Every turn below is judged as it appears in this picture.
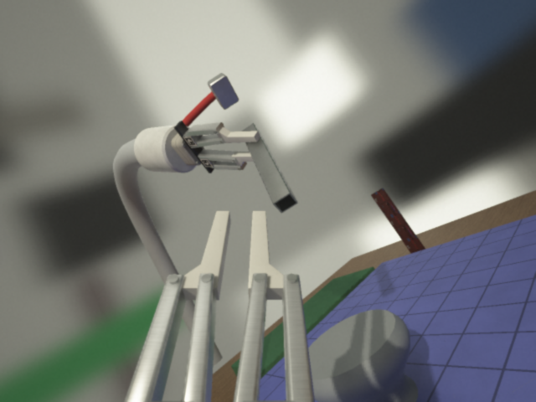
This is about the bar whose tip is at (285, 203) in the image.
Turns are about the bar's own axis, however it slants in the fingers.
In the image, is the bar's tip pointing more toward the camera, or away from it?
toward
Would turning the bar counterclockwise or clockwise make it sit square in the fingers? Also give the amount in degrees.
7° clockwise
